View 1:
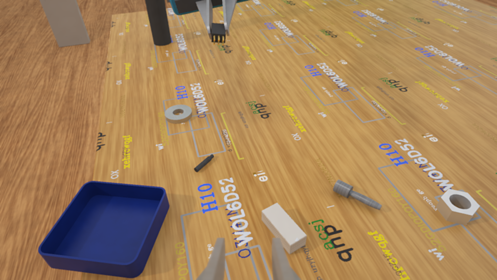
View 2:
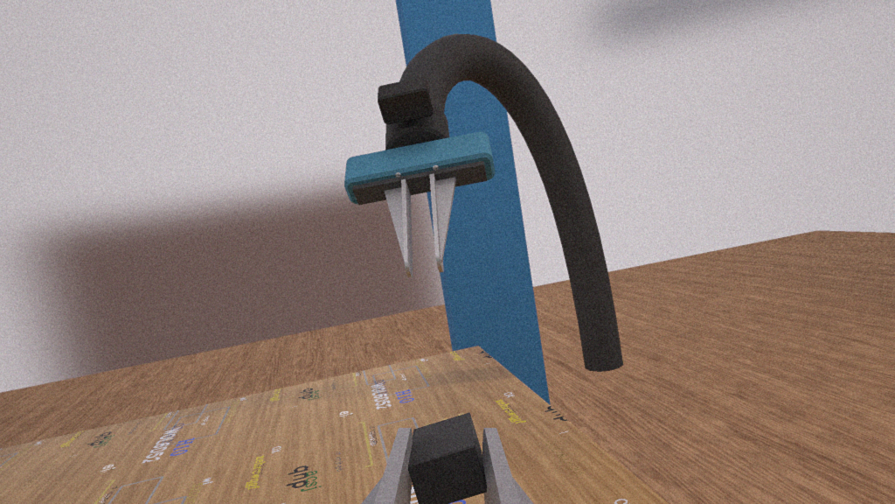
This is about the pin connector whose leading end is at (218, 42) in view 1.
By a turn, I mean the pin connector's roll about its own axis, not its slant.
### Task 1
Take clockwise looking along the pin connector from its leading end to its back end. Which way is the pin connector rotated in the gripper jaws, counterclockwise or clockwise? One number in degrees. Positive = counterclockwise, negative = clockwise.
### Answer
-17
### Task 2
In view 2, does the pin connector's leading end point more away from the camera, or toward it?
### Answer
Away
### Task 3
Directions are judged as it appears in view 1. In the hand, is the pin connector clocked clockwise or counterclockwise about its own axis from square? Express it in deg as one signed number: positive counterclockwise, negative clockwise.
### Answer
-17
